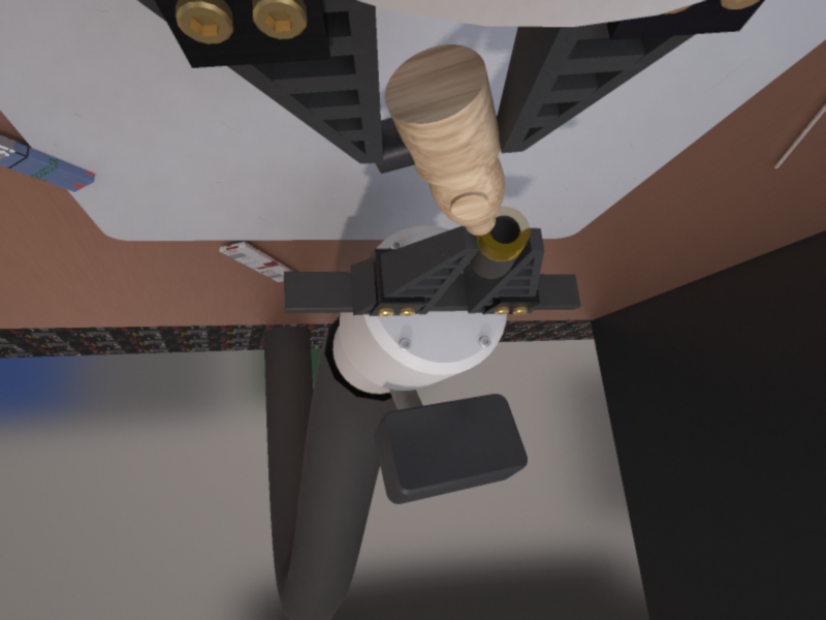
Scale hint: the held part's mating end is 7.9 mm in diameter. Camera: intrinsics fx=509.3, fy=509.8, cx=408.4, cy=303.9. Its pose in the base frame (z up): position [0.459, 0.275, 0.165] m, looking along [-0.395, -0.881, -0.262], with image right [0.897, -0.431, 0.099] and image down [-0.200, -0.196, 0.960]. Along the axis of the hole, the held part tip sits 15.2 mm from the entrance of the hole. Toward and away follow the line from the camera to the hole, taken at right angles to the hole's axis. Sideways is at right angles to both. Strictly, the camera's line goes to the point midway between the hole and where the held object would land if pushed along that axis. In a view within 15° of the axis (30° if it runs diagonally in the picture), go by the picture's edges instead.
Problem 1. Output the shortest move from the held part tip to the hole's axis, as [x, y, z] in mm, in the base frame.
[8.9, -4.5, -3.9]
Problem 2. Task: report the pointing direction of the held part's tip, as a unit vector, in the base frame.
[-0.15, -0.97, 0.20]
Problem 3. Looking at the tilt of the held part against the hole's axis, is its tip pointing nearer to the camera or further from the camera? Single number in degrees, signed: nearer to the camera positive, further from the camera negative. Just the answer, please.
1.7
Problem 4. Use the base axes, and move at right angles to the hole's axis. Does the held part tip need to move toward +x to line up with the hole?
yes
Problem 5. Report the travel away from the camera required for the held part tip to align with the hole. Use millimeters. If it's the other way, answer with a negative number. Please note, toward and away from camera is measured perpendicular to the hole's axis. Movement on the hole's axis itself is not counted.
8.3
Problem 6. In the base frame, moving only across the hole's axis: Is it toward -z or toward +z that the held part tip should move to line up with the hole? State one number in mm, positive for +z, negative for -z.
-3.9
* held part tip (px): (480, 222)
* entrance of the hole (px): (504, 229)
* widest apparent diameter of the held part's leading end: 31 px
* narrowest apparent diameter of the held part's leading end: 25 px
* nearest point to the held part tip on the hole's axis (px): (516, 205)
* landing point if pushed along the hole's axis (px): (472, 245)
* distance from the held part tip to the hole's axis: 10.7 mm
